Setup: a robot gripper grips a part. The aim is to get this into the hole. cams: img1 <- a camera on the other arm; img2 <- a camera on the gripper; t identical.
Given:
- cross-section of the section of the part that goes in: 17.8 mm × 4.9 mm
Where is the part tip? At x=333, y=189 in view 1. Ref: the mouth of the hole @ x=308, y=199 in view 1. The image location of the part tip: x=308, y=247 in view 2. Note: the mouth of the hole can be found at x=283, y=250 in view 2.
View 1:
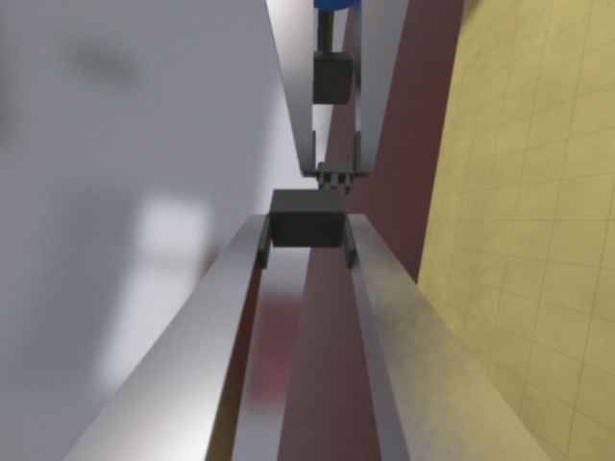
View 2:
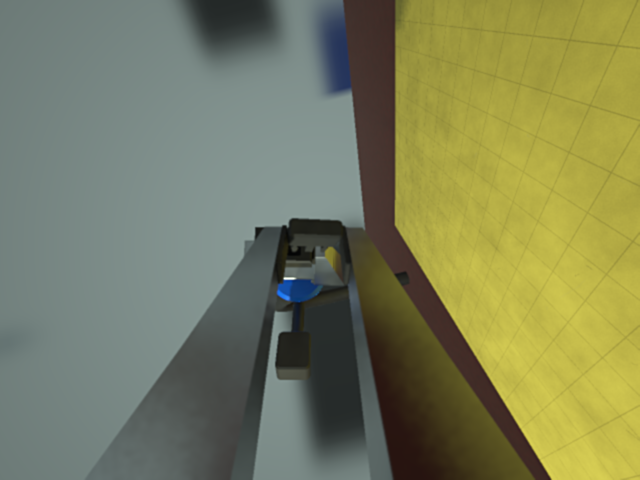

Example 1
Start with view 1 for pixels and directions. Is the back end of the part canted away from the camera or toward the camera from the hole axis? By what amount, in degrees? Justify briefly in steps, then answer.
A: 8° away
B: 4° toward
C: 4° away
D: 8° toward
Tip at x=333, y=189
30 mm back along its center line: x=335, y=168
If it were straight, that would be at x=329, y=165
The difference has a component of 3.2 px away from the camera
At about 1.54 px/mm, that's 3.2 / 1.54 = 2.1 mm
Its back end leans asin(2.1 / 30) = 4° that way, so its tip points toward the camera
Answer: C
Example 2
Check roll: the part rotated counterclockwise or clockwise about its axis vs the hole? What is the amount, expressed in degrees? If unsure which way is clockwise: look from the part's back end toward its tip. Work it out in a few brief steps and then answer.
Across its tip, its midline runs from x=318, y=188 to x=349, y=190
Matched to the hole, that would run from x=318, y=188 to x=349, y=190
So it's rolled about 0°
Answer: 0°
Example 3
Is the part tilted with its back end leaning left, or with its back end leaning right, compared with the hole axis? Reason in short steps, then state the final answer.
Tip at x=333, y=189
30 mm back along its center line: x=335, y=168
If it were straight, that would be at x=329, y=165
The difference has a component of 5.4 px right
At about 1.65 px/mm, that's 5.4 / 1.65 = 3.3 mm
Its back end leans asin(3.3 / 30) = 6° that way, so its tip points left
Answer: right
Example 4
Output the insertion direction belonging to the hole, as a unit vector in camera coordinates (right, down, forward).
[0.00, 0.62, -0.79]
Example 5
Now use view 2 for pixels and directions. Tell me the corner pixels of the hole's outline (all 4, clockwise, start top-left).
x=266, y=245, x=301, y=245, x=301, y=255, x=266, y=255
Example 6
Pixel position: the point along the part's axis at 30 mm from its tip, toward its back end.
x=315, y=228
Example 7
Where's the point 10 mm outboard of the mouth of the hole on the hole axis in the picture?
x=281, y=246
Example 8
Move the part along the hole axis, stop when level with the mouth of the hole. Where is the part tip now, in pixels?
x=308, y=250
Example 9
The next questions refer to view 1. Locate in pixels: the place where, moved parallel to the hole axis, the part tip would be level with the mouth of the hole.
x=335, y=199
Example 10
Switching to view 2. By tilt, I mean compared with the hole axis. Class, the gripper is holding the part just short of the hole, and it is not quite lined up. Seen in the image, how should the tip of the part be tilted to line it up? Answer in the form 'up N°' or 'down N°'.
up 3°
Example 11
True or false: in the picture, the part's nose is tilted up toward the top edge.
False
